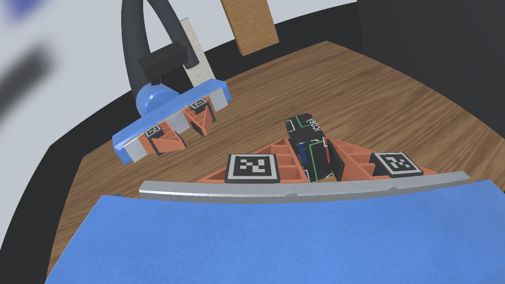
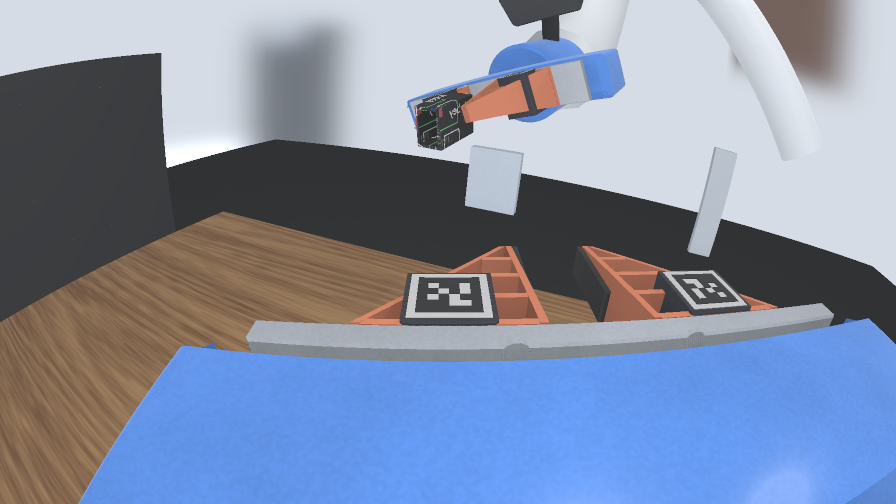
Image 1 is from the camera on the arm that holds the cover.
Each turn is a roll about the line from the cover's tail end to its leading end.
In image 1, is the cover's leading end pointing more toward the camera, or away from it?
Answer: Away

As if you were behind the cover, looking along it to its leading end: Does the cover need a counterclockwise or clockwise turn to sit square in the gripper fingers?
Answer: Clockwise

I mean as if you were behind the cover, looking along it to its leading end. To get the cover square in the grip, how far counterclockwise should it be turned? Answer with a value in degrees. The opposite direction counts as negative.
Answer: -18

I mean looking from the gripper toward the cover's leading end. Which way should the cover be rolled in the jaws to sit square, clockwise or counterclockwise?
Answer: Clockwise

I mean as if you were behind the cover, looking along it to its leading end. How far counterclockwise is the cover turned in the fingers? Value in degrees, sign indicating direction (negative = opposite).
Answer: 18
